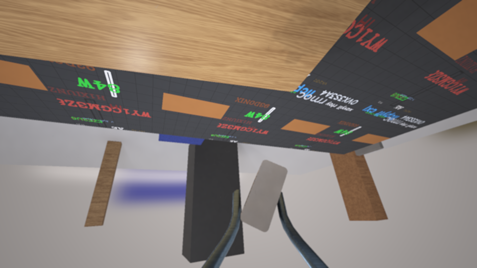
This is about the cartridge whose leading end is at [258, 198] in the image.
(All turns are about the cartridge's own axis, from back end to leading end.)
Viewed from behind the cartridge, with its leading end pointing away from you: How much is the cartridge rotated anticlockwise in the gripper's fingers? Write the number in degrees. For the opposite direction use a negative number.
-24
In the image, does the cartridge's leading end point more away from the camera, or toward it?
Away
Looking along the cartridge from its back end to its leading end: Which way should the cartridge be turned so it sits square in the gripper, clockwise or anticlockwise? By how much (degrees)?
Anticlockwise, 24°
